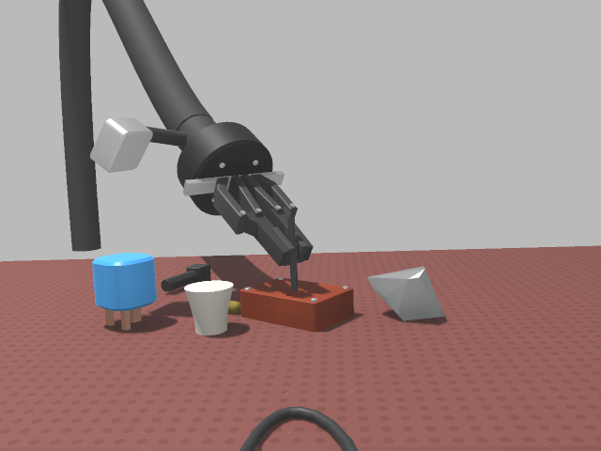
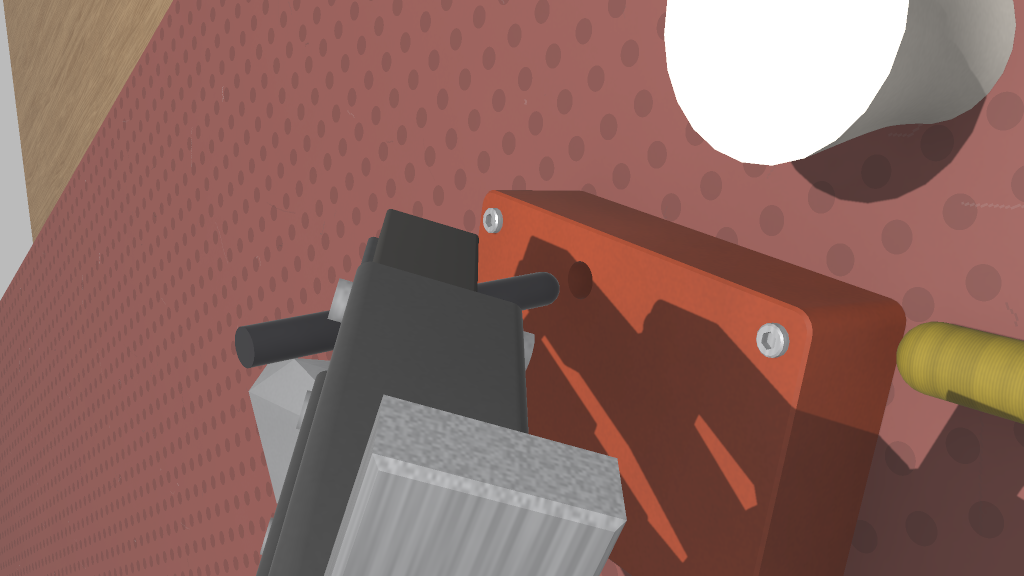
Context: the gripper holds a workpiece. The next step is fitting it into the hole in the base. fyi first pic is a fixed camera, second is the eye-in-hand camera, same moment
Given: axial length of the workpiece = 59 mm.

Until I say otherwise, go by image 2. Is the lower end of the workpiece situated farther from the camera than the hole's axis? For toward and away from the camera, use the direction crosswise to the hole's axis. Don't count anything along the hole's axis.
yes

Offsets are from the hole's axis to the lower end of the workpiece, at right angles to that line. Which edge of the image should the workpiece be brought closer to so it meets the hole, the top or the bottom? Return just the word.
top

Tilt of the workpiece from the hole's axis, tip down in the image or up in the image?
up

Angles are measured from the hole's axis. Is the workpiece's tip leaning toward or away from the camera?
It's leaning away from the camera.
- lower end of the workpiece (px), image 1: (294, 291)
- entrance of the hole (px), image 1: (290, 294)
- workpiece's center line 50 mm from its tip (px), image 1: (291, 229)
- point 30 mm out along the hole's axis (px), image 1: (288, 257)
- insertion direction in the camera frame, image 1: [0.04, 0.99, 0.11]
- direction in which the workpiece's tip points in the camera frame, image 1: [0.06, 1.00, 0.00]
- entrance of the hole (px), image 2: (580, 280)
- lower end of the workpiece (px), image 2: (554, 286)
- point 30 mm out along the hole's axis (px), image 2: (434, 288)
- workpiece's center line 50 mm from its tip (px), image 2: (302, 336)
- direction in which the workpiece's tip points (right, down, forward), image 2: [0.76, -0.14, 0.63]
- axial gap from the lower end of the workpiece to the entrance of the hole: 3 mm
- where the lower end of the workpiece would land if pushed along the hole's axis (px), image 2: (566, 285)
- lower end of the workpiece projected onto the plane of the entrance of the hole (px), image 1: (295, 294)

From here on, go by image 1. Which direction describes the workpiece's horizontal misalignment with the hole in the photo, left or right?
Right

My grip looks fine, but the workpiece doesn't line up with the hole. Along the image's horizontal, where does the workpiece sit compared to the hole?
To the right of it.

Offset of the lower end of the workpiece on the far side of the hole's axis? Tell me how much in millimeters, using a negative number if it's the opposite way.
-1

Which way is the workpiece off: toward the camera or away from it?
Toward the camera, 1 mm.

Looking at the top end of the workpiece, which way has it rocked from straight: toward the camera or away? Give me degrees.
Away from the camera, 6°

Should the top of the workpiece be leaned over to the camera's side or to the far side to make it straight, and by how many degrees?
To the camera's side, 6 degrees.

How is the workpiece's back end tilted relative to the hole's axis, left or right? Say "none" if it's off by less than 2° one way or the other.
none

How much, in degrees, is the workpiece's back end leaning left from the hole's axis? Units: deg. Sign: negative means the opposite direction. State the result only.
1
